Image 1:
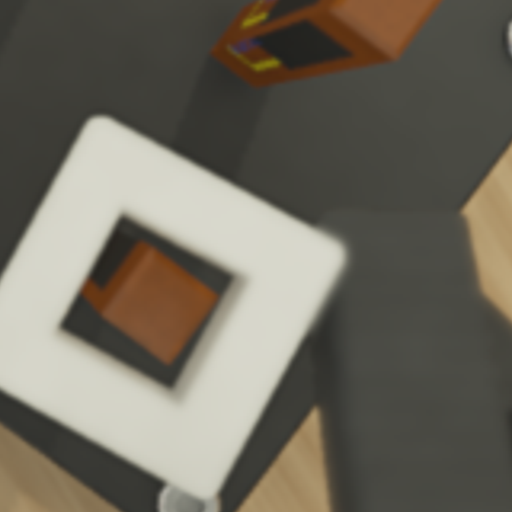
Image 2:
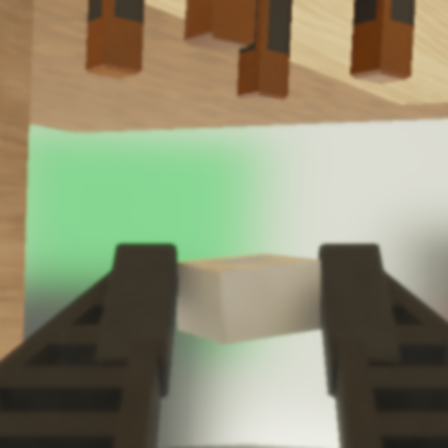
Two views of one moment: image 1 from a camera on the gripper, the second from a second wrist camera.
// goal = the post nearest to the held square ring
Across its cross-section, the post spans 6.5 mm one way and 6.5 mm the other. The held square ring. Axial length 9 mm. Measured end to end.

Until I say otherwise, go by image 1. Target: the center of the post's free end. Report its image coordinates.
[161, 306]
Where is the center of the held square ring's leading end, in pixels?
[145, 301]
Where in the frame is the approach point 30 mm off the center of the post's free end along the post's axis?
[236, 363]
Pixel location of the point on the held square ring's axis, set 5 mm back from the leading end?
[148, 304]
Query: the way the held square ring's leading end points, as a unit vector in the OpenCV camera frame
[0.06, 0.04, 1.00]
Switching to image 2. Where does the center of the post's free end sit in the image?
[218, 45]
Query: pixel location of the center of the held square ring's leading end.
[245, 260]
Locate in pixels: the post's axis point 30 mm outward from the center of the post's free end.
[207, 281]
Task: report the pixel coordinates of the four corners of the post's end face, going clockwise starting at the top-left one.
[189, 45], [212, 38], [247, 46], [223, 52]
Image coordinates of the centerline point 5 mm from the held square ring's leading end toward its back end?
[247, 297]
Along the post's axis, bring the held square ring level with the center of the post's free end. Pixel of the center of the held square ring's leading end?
[255, 52]
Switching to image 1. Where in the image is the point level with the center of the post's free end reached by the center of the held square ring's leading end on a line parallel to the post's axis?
[99, 265]
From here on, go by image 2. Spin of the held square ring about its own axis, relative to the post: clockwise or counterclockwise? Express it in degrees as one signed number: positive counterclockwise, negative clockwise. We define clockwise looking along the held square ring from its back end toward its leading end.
8
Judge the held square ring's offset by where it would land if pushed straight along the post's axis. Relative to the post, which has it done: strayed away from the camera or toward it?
away
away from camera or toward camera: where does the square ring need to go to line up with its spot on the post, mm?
toward camera, 3.0 mm
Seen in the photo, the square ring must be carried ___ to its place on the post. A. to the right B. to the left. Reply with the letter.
B
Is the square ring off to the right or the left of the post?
It's off to the right.
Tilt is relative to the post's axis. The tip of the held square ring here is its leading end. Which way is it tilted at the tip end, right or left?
left
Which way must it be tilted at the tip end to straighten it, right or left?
right
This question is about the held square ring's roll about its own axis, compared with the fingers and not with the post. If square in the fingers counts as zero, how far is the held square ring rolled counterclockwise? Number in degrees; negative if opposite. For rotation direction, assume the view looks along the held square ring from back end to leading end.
-28
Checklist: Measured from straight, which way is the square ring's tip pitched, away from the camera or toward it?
The tip is pitched 4° toward the camera.
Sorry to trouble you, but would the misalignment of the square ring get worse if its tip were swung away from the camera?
No
